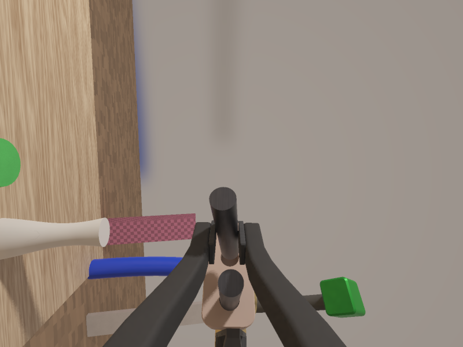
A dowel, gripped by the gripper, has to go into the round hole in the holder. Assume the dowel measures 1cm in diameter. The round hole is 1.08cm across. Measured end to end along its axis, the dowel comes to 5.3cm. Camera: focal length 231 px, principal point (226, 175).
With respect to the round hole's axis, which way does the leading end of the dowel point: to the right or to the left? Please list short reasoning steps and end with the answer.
Leading end at (230, 250)
50 mm back along its center line: (223, 202)
If it were straight, that would be at (232, 207)
The difference has a component of 9.0 px to the left
At about 2.69 px/mm, that's 9.0 / 2.69 = 3.3 mm
Its rear end leans asin(3.3 / 50) = 4° that way, so its leading end points to the right
Answer: right
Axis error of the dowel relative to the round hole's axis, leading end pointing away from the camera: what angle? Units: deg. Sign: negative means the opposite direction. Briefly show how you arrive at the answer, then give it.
If it were straight, the dowel would be seen about 18° from end-on
It's seen about 20° from end-on
Its rear end leans 20 - 18 = 2° further from the camera, so its leading end points nearer to the camera
Answer: -2
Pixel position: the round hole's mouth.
(229, 256)
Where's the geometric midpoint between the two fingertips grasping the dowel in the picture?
(227, 229)
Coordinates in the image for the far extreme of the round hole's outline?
(230, 247)
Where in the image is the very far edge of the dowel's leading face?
(230, 241)
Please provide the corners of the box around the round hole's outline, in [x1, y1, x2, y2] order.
[220, 247, 238, 266]
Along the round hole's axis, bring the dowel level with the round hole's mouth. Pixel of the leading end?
(229, 256)
